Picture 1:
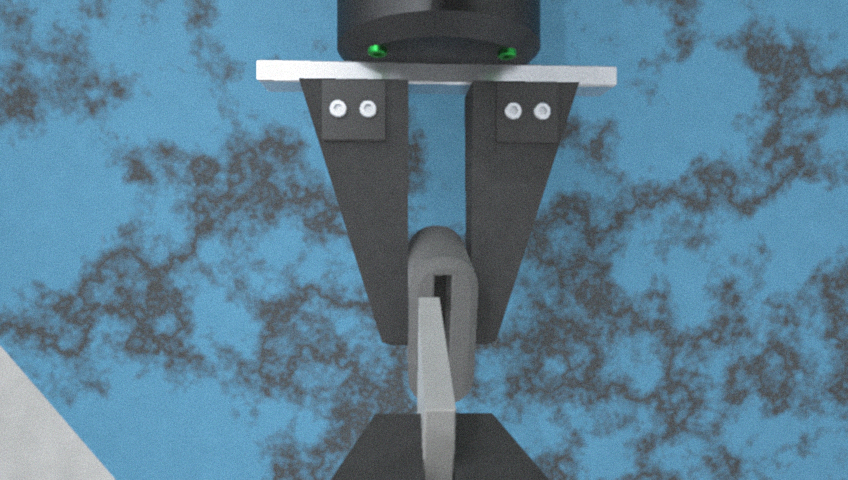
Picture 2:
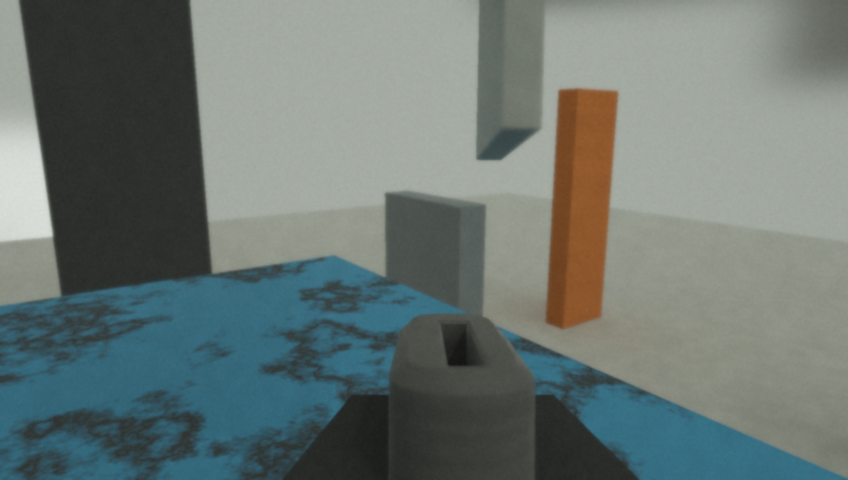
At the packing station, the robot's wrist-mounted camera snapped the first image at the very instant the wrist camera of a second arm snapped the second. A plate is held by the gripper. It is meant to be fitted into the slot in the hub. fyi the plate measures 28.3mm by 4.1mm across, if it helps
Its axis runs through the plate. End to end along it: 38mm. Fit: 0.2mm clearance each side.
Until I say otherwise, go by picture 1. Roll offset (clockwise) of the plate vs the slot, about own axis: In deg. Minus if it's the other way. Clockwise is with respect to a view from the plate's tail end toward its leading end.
0.0

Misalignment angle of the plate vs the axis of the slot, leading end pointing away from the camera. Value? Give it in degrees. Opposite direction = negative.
+1.0

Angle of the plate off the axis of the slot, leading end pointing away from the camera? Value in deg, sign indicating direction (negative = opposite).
+1.0

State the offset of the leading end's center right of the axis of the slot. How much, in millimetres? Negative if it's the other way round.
-4.3

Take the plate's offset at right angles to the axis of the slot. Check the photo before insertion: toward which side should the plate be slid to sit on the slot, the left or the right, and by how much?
The right, 4.3 mm

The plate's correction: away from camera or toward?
Away from the camera.
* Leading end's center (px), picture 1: (427, 360)
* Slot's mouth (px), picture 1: (441, 328)
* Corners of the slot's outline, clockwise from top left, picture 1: (434, 276), (452, 275), (448, 376), (432, 377)
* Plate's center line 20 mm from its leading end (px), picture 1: (432, 420)
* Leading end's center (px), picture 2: (501, 148)
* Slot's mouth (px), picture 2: (459, 339)
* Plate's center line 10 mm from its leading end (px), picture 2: (503, 70)
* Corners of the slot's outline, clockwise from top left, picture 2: (440, 321), (466, 321), (486, 365), (448, 365)
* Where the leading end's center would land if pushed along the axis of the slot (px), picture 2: (501, 348)
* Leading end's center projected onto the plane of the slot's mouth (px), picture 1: (422, 307)
